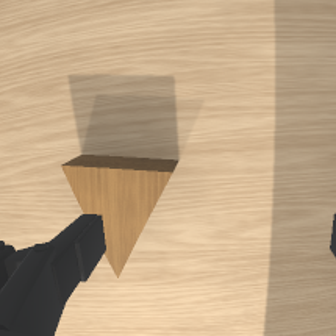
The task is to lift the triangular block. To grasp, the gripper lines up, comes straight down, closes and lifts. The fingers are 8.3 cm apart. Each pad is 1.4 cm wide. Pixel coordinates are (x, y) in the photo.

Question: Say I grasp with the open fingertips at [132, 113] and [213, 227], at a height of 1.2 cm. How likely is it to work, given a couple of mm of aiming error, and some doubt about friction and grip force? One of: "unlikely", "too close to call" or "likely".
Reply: too close to call
